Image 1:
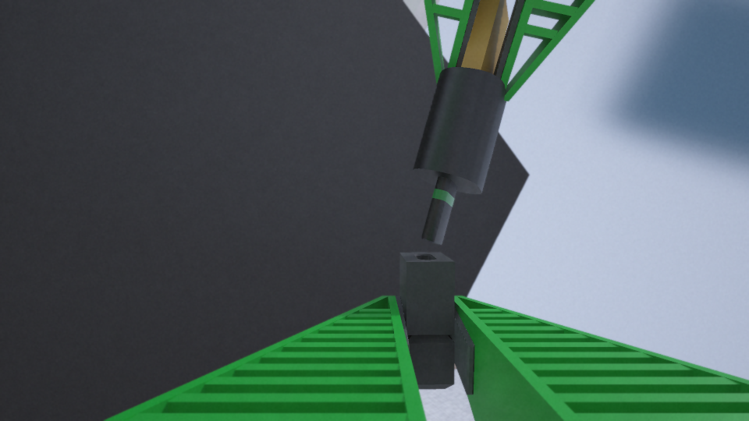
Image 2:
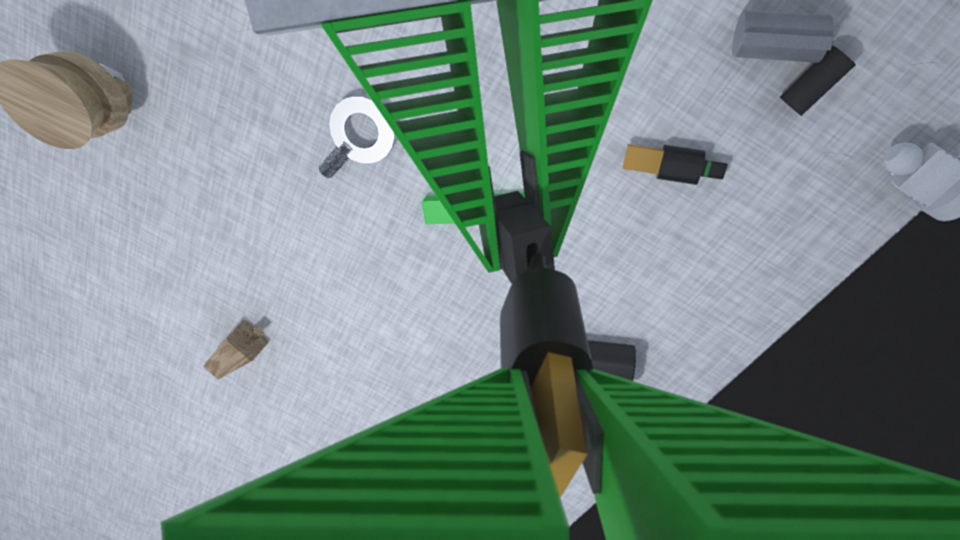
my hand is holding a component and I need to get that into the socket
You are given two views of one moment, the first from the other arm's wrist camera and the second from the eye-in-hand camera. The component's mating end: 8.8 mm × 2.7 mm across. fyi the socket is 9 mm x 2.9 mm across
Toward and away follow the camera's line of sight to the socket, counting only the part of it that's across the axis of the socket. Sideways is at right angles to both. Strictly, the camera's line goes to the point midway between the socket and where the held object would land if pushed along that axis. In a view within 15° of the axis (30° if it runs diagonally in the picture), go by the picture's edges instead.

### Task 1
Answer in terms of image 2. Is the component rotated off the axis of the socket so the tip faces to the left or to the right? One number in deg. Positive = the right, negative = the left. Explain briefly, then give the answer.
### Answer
Tip at (533, 269)
50 mm back along its center line: (556, 474)
If it were straight, that would be at (656, 435)
The difference has a component of 103.4 px to the left
At about 7.28 px/mm, that's 103.4 / 7.28 = 14.2 mm
Its back end leans asin(14.2 / 50) = 16° that way, so its tip points to the right
=> +16

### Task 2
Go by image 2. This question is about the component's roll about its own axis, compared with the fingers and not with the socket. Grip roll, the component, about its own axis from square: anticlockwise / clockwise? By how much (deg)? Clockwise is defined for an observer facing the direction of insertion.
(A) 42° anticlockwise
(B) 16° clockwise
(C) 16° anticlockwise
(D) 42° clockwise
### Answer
B

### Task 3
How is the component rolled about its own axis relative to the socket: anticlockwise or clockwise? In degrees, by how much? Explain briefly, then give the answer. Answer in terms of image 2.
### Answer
Across its tip, its midline runs from (527, 268) to (539, 270)
Matched to the socket, that would run from (527, 270) to (539, 268)
So it's rolled about 23° clockwise
=> Clockwise, 23°

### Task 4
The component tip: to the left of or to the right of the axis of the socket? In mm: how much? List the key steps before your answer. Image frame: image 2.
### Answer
Tip at (533, 269), socket at (534, 261)
Gap along the axis ≈ 2.9 mm
Pushed straight in, it lands at (528, 263)
Its miss has a component of 5.5 px to the left
Scale that way ≈ 4.68 px/mm
Offset = 5.5 / 4.68 = 1.2 mm
=> Left, 1.2 mm

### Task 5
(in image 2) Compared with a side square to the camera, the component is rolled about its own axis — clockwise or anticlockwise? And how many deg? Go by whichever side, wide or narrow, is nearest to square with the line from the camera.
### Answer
Clockwise, 24°

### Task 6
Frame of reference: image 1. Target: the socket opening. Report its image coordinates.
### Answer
(424, 256)

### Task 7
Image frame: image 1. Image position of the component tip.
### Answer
(431, 241)

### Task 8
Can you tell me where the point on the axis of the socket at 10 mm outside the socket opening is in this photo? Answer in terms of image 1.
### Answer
(424, 206)

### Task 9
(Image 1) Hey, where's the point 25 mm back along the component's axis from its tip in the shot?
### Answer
(464, 122)

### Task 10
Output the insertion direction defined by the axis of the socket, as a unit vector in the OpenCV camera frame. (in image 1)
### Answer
[0.00, 1.00, 0.02]

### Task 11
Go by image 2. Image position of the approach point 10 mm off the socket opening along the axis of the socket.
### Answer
(551, 283)

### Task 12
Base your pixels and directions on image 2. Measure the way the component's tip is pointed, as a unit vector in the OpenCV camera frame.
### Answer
[0.01, -0.57, 0.82]

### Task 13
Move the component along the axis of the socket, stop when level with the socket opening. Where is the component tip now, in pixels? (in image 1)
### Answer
(431, 256)
